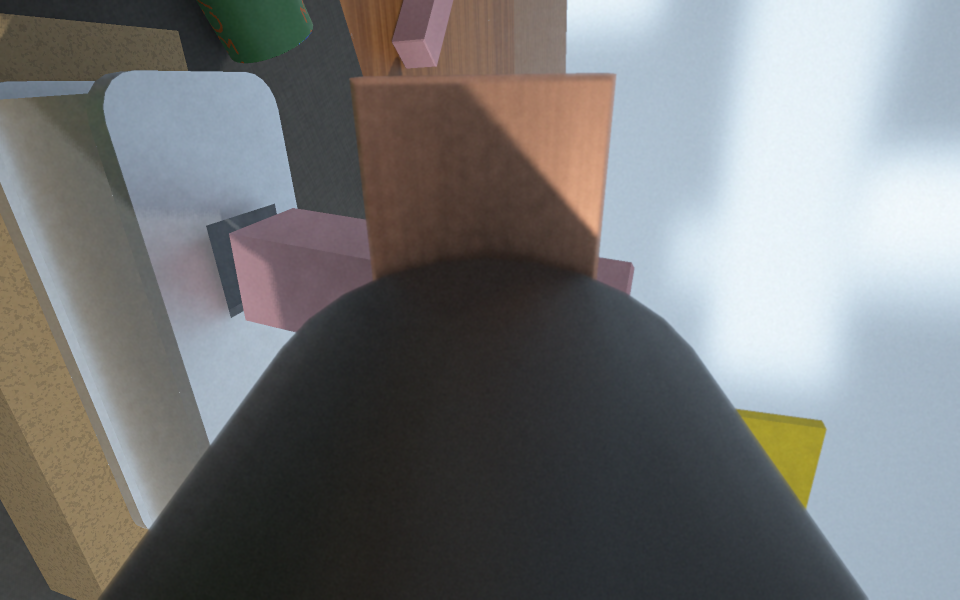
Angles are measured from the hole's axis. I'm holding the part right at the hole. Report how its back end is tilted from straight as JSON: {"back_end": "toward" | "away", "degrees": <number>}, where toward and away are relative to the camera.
{"back_end": "away", "degrees": 2.1}
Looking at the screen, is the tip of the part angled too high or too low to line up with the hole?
Too high
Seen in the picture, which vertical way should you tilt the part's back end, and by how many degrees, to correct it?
Up, 6.1°
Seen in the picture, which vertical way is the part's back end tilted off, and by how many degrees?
Down, 6.1°
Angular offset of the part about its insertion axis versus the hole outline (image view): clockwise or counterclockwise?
counterclockwise
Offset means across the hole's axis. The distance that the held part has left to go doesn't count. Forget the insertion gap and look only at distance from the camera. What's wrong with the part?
Too far from the camera.
